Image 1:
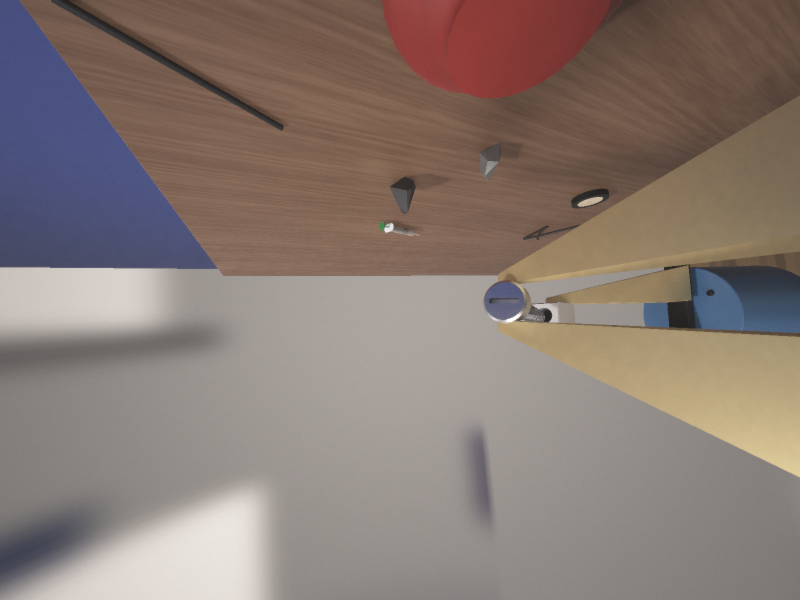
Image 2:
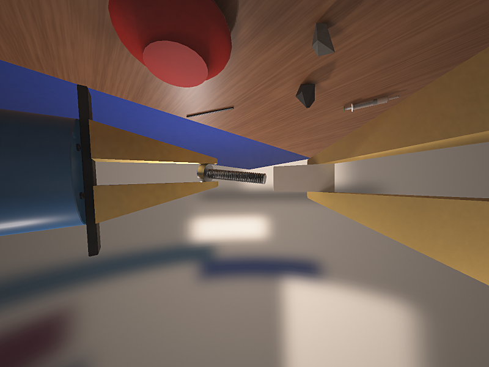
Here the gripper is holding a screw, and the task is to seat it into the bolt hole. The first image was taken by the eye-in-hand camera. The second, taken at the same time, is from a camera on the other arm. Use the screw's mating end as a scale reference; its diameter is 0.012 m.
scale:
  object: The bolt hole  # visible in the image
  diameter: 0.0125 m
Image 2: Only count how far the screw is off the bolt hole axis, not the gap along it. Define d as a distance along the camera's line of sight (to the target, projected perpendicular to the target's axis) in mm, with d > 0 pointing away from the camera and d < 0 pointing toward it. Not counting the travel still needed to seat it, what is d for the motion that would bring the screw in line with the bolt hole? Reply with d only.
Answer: -1.4
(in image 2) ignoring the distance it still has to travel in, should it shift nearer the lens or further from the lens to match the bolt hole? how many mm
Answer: nearer the lens, 1.4 mm
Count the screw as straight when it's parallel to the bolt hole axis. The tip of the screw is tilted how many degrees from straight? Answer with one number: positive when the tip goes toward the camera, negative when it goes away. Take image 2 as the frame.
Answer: -5.8°
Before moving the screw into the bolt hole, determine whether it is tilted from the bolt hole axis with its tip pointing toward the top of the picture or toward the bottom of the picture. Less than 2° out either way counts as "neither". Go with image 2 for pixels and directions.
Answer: Down
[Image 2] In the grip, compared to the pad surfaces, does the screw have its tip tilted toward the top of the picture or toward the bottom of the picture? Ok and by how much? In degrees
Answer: 6.6° down
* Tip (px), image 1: (536, 317)
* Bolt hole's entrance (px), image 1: (543, 315)
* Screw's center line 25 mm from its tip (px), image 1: (528, 313)
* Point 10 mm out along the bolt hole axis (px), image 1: (539, 315)
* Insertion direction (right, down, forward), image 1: [0.69, 0.03, 0.72]
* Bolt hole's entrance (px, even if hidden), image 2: (276, 177)
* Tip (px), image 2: (265, 178)
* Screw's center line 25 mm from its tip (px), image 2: (243, 176)
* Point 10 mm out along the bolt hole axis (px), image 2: (266, 177)
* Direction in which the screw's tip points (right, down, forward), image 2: [0.93, 0.11, -0.34]
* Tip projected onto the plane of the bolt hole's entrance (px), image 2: (276, 178)
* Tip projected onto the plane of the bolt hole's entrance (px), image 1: (541, 317)
